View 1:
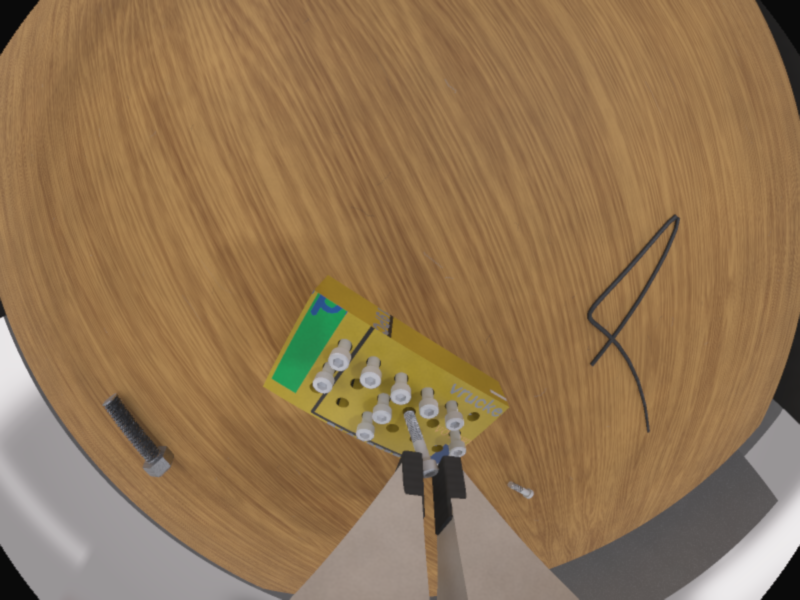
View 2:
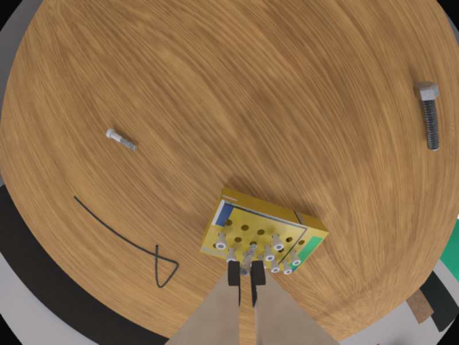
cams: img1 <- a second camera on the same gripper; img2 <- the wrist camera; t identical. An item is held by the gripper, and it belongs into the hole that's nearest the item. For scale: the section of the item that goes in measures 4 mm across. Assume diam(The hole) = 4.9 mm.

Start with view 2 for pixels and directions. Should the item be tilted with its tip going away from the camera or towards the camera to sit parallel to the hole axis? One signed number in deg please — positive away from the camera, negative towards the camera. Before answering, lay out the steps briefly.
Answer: Tip at x=253, y=245
20 mm back along its center line: x=246, y=266
If it were straight, that would be at x=256, y=270
The difference has a component of 3.4 px towards the camera
At about 1.0 px/mm, that's 3.4 / 1.0 = 3.4 mm
Its rear end leans asin(3.4 / 20) = 10° that way, so its tip points away from the camera
So: -10
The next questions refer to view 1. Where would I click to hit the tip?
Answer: x=408, y=413
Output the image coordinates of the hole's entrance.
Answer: x=409, y=411
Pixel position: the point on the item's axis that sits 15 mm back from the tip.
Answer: x=420, y=448
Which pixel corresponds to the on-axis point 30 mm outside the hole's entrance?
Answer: x=409, y=479
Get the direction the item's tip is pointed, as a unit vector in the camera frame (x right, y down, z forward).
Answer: [-0.24, -0.51, 0.83]
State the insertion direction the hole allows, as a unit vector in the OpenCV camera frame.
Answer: [0.02, -0.35, 0.94]
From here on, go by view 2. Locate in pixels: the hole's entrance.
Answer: x=253, y=243
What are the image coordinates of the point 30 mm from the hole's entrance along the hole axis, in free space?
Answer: x=257, y=281
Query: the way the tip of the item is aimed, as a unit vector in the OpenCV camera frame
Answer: [0.32, -0.22, 0.92]
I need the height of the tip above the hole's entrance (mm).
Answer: 1.6
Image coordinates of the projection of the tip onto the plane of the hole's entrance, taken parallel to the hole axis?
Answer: x=253, y=244
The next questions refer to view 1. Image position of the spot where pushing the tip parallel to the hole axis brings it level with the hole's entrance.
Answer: x=408, y=410
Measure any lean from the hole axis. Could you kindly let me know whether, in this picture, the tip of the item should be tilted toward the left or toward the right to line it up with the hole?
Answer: The tip should be tilted toward the right.
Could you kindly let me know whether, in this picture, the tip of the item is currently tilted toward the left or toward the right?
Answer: The tip is tilted toward the left.
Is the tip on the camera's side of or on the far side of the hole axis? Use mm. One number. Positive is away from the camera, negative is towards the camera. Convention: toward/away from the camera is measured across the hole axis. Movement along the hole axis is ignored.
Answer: -0.4
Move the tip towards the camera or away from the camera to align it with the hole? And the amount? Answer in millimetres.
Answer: 0.4 mm away
